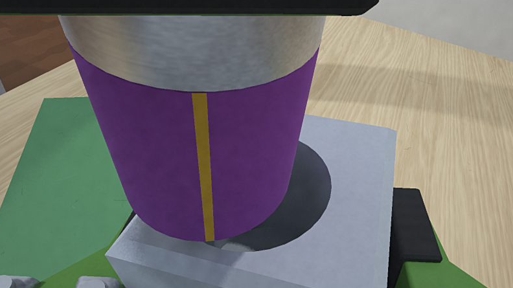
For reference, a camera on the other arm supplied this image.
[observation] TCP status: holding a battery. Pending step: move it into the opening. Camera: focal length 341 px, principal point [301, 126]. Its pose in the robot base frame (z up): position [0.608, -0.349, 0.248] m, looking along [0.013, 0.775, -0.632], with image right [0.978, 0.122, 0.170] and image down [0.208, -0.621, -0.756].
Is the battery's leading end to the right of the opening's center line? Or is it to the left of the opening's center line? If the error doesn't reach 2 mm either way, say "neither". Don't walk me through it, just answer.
left

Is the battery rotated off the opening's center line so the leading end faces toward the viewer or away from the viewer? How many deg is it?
9° away

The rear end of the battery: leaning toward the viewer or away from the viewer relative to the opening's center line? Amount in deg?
9° toward

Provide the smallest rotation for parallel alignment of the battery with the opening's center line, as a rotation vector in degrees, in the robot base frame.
[-6, -9, -1]

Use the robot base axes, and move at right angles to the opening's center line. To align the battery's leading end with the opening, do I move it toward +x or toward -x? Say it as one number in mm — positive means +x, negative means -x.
6.4

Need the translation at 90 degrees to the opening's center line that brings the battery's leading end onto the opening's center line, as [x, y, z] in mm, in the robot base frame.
[6.4, 1.6, 1.0]

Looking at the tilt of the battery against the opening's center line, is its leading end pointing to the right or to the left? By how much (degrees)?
6° left

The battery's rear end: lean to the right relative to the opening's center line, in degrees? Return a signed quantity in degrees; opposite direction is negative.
6

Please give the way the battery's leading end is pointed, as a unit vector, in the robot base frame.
[0.00, 0.10, -1.00]

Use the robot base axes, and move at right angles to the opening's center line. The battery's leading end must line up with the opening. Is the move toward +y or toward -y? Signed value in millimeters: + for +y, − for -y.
1.6

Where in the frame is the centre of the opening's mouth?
[254, 181]

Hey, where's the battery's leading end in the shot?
[211, 167]

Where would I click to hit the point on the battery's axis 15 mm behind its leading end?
[208, 99]

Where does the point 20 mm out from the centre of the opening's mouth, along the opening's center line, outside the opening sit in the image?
[243, 83]

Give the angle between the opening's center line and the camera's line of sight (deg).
42

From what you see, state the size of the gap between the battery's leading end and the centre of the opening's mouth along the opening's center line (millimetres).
4.3

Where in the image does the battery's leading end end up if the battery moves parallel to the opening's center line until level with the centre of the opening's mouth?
[215, 185]
